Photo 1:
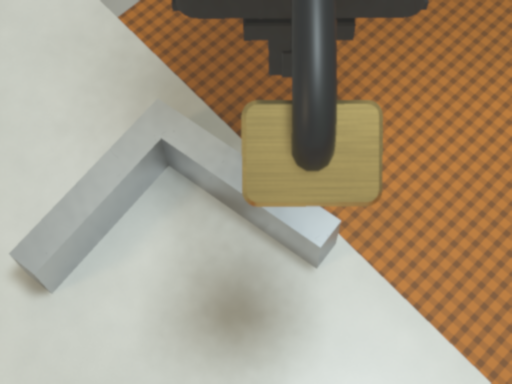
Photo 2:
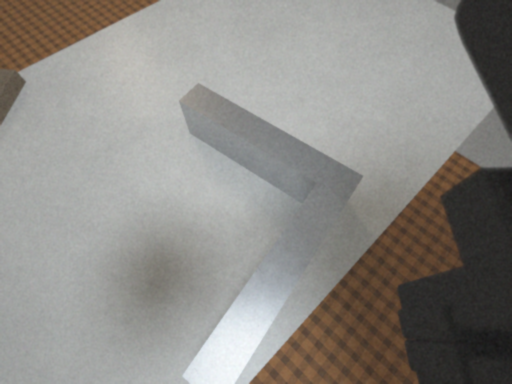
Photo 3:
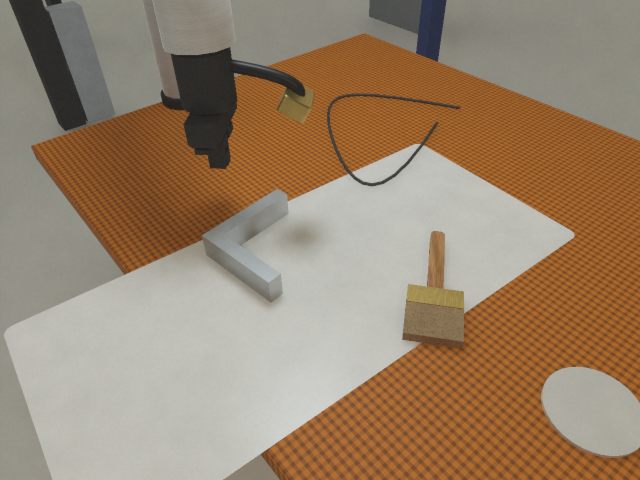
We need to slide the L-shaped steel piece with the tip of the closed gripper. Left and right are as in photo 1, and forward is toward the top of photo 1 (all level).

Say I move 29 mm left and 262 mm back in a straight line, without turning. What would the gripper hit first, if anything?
Nothing
